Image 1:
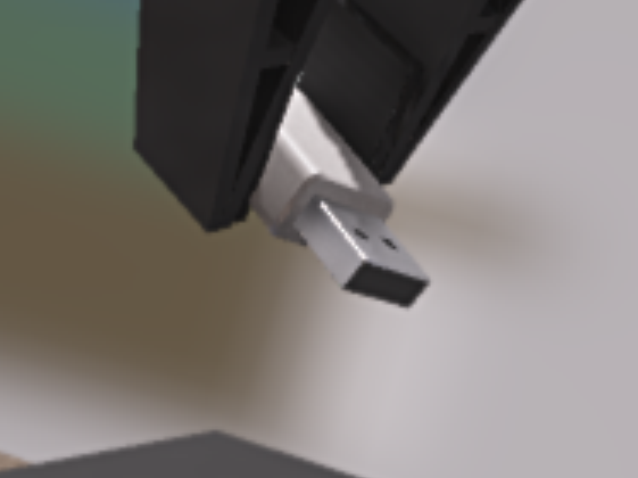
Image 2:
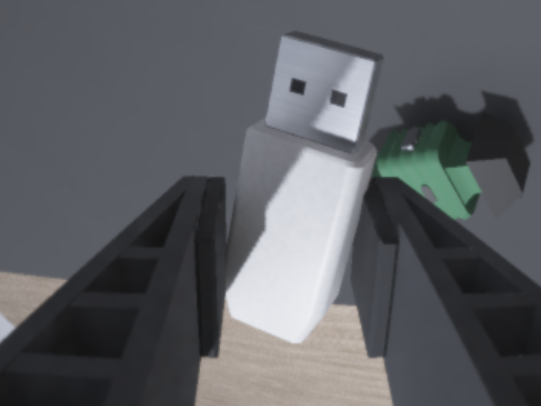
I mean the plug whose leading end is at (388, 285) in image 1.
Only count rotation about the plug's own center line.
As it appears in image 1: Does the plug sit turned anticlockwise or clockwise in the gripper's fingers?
clockwise
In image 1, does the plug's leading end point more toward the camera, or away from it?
toward
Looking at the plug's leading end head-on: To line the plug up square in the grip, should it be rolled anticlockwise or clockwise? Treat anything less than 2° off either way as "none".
anticlockwise
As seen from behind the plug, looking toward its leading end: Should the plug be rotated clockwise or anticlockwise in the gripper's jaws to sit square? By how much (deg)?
24° clockwise
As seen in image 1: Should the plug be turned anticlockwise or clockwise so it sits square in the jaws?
anticlockwise
